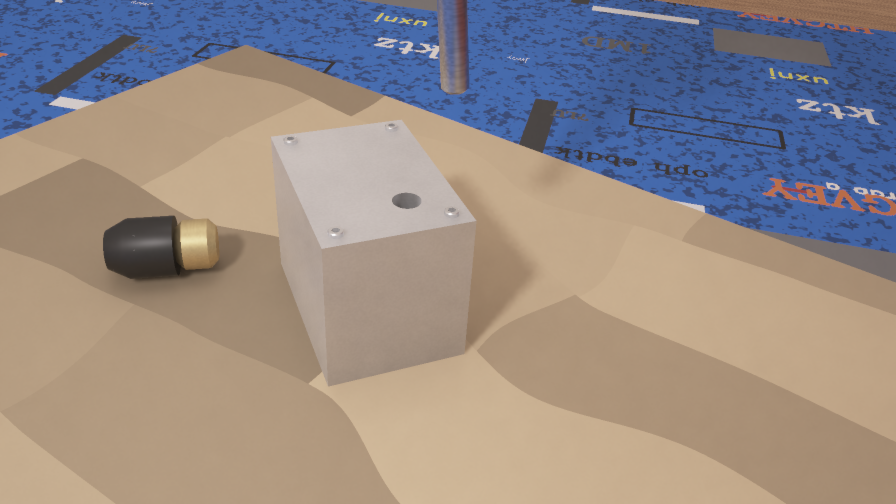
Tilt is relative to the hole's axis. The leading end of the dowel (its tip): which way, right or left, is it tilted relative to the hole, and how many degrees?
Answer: Right, 5.4°
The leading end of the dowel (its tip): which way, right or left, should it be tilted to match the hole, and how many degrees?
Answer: Left, 5.4°
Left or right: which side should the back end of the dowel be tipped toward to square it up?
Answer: Right
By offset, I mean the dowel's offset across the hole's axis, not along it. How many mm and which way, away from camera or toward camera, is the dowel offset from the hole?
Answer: 23 mm away from the camera.
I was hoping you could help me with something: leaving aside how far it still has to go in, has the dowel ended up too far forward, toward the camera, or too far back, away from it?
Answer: back
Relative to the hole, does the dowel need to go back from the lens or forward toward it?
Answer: Forward toward the lens, 23 mm.
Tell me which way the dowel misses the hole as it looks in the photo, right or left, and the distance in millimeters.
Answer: Right, 13 millimeters
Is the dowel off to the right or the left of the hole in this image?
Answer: The right
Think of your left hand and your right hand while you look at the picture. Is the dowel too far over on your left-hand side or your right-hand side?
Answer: It's too far over on the right-hand side.
